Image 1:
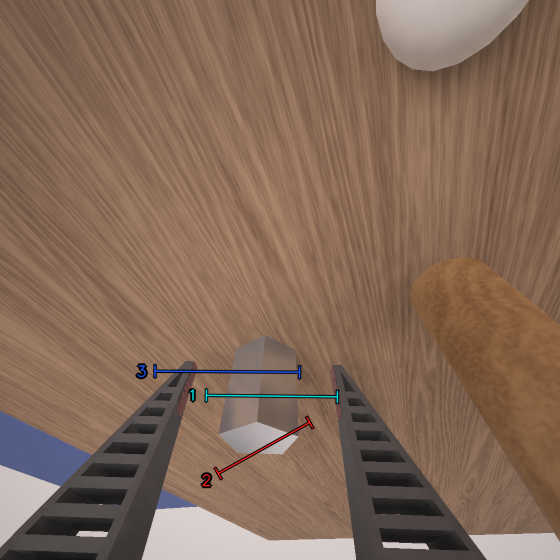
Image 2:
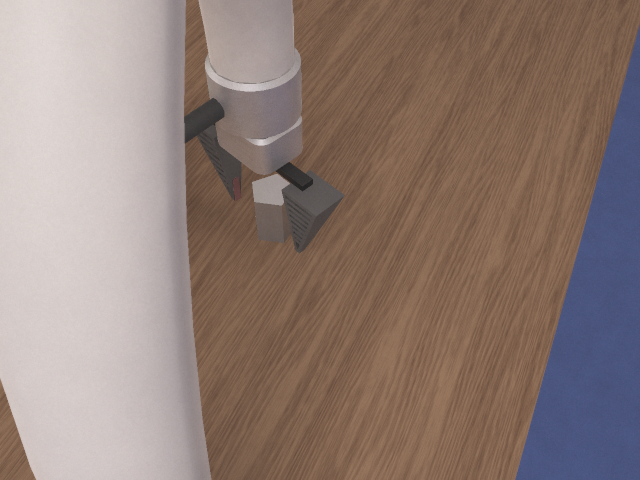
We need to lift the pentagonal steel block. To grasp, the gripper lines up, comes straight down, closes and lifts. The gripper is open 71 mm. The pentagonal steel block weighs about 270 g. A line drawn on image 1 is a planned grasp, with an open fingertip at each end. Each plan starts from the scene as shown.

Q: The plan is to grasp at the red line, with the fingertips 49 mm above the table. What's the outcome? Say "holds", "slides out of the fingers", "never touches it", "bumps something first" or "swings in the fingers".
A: never touches it

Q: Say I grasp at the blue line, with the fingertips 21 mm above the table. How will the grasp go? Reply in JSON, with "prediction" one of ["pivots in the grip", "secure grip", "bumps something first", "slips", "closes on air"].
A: {"prediction": "slips"}
